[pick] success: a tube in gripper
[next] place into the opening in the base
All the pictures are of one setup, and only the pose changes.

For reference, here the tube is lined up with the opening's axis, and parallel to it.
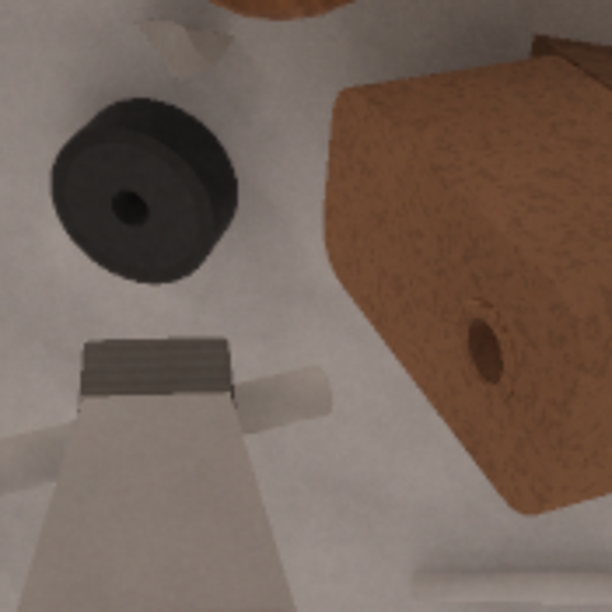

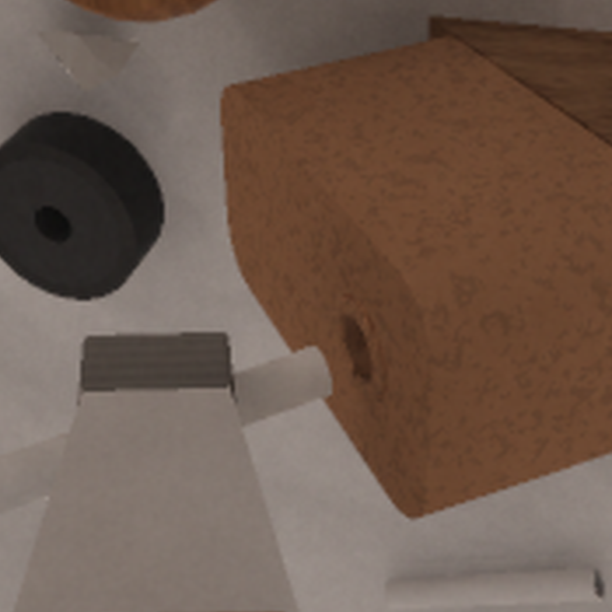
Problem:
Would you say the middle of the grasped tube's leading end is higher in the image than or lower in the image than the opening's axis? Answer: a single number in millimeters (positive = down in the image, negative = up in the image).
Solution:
1.6
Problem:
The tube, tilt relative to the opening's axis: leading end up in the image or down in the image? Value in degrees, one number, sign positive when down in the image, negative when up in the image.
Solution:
-3
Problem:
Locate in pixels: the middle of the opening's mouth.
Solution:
[355, 349]

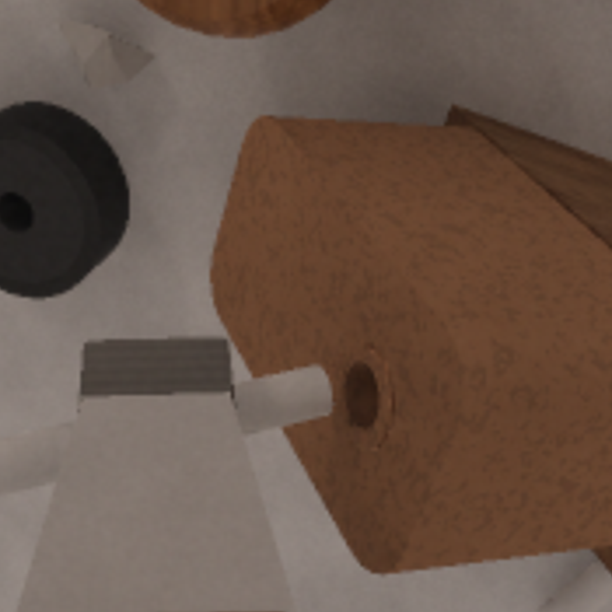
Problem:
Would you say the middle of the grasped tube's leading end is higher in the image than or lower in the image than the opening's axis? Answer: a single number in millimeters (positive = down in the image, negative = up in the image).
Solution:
-1.1
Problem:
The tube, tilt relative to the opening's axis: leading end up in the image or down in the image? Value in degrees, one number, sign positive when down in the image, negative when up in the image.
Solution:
-10
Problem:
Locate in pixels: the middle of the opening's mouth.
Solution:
[358, 395]

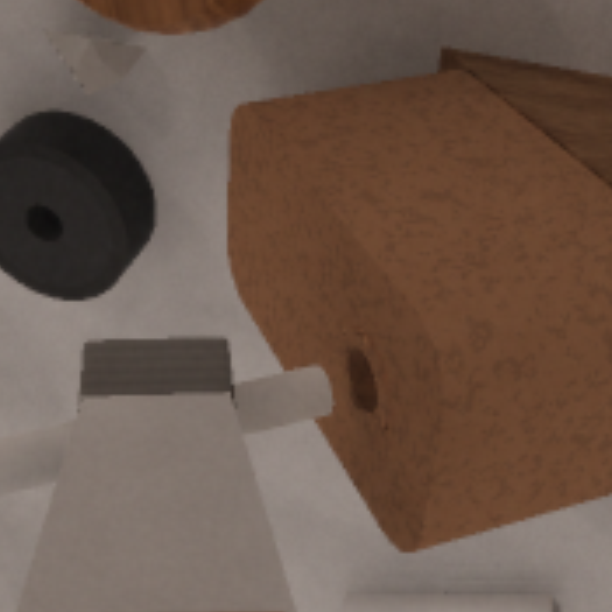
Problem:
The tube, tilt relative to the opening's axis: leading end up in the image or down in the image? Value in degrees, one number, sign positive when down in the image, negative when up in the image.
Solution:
0
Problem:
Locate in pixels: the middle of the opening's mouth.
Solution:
[360, 381]

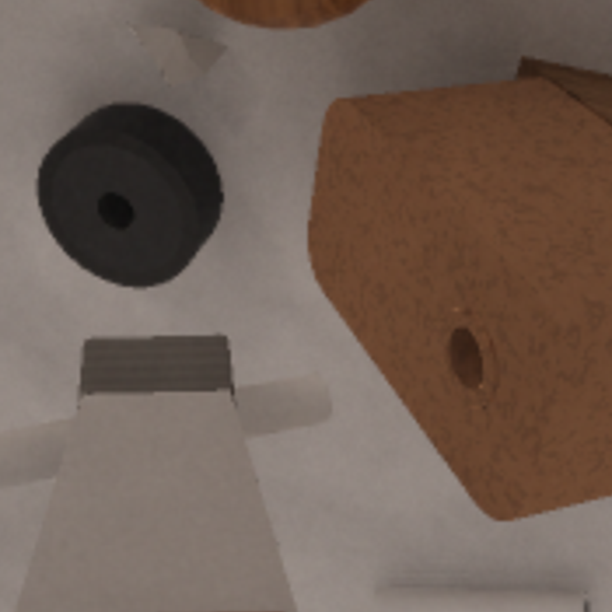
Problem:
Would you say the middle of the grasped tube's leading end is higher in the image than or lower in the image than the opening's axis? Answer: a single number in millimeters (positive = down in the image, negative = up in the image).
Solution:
1.7
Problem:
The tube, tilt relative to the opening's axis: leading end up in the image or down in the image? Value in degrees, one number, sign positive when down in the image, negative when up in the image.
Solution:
0
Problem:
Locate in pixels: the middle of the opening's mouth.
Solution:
[463, 358]

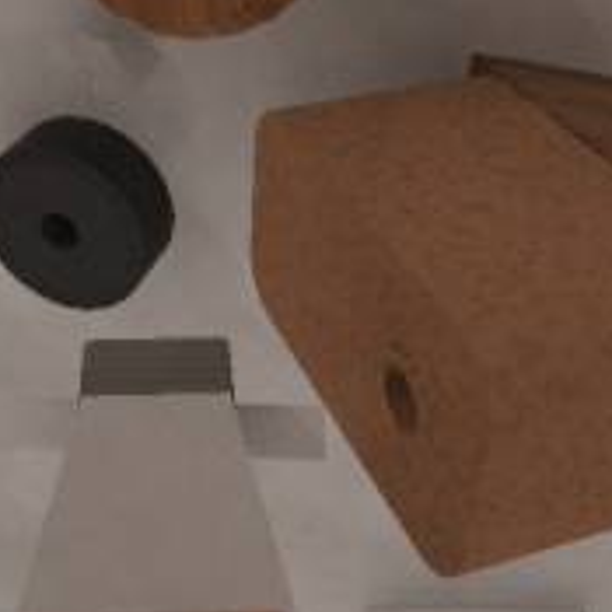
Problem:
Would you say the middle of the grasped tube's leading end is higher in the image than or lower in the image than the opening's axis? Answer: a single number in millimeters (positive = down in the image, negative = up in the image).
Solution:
2.0
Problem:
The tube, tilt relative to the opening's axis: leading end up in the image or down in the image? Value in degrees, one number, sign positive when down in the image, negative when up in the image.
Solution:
16
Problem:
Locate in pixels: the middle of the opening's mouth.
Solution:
[397, 399]

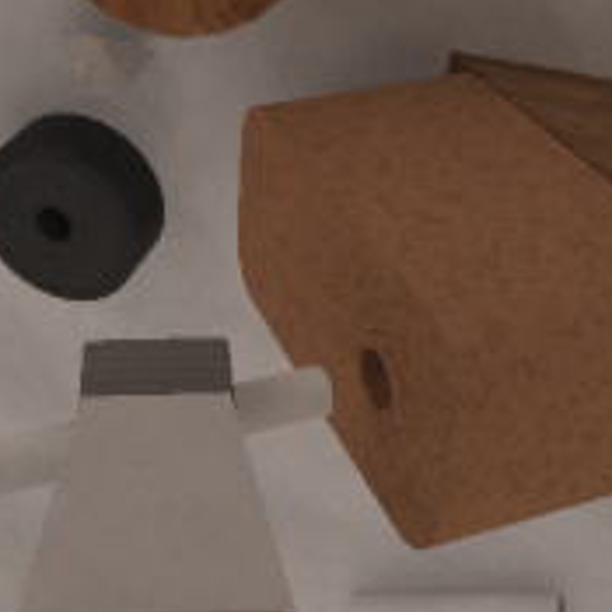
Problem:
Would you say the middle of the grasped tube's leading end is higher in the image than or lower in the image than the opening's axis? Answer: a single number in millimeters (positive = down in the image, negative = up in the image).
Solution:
-0.4
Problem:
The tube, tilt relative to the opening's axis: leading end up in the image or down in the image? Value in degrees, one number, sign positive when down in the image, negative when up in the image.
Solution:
0
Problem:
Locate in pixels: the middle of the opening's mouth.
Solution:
[373, 380]

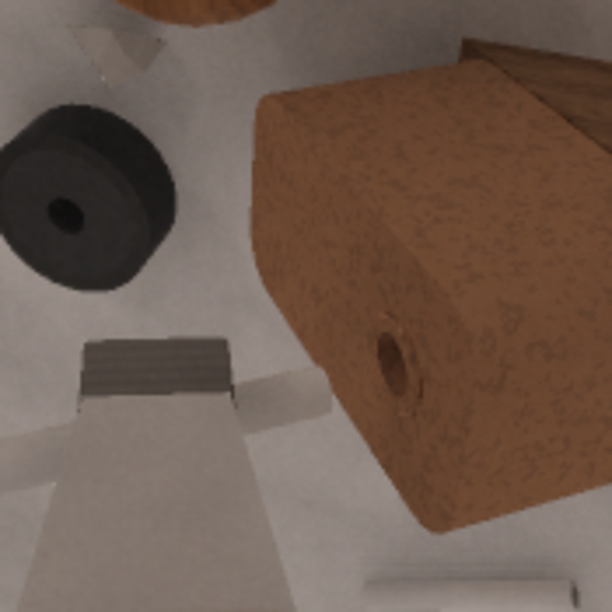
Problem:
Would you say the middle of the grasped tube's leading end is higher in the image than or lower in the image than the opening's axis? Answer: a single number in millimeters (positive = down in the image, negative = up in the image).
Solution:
1.1
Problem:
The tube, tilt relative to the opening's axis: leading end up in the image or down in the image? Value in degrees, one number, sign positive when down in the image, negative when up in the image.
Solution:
0
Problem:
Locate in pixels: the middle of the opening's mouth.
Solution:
[389, 365]
